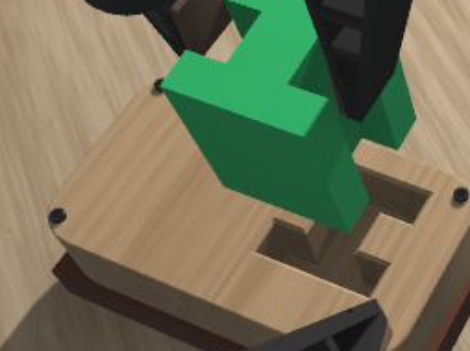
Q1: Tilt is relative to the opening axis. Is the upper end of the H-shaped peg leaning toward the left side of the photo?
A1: Yes
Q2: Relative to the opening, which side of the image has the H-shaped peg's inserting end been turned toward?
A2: Right
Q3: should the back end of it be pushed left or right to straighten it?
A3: right
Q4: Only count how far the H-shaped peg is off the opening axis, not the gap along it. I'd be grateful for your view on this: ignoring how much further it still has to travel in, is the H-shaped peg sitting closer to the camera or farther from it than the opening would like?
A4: closer
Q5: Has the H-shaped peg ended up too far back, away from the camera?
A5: No
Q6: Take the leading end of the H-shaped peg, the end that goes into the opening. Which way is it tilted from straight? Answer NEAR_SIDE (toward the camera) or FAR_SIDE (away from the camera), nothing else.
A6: FAR_SIDE
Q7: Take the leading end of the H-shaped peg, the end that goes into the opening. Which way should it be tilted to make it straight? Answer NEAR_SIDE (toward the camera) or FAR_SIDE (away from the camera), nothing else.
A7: NEAR_SIDE
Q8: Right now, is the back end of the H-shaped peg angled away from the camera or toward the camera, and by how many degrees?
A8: Toward the camera, 2.0 degrees
